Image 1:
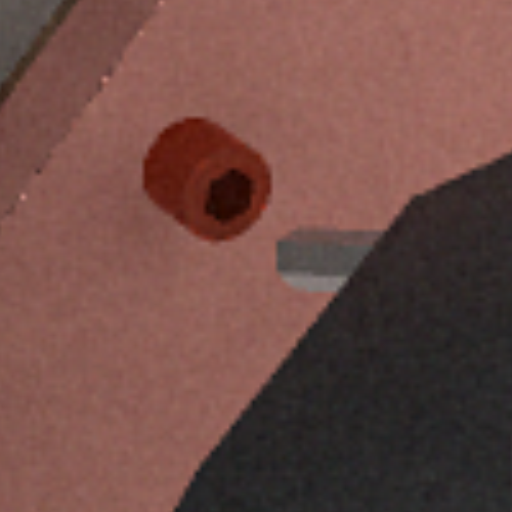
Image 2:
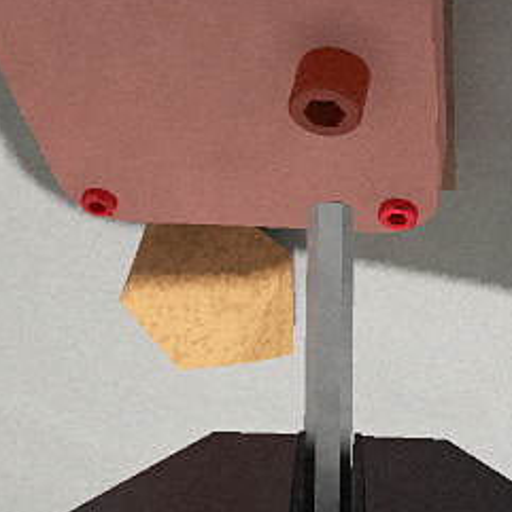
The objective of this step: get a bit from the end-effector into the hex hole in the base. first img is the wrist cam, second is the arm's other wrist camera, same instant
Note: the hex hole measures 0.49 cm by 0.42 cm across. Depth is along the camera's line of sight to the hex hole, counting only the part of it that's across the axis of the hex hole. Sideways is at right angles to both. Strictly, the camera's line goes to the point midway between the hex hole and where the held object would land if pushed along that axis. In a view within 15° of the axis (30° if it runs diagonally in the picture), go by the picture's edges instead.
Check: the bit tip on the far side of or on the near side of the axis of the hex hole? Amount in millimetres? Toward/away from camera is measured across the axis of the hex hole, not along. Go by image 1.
3 mm to the near side
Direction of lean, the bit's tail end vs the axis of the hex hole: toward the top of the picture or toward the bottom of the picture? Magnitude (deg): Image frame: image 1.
20 degrees up
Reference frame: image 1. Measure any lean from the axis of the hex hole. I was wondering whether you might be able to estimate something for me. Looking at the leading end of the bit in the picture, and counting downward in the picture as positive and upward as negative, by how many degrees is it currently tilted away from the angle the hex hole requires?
+20°
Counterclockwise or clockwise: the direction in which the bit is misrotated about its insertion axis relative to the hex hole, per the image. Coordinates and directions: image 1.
clockwise
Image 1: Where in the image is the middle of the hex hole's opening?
(229, 196)
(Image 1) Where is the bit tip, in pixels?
(294, 258)
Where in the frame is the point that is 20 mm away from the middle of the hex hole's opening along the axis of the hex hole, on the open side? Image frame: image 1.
(375, 300)
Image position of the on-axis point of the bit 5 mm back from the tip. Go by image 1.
(340, 261)
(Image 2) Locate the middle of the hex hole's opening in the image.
(324, 113)
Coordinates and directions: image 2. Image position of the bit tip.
(330, 206)
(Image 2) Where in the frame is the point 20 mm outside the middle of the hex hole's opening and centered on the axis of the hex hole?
(290, 258)
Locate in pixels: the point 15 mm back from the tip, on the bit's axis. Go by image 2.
(328, 352)
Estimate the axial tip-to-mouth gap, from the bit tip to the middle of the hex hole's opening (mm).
14
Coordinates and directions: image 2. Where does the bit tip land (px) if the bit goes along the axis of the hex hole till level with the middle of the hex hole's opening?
(351, 109)
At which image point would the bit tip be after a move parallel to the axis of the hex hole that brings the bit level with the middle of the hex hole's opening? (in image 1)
(198, 187)
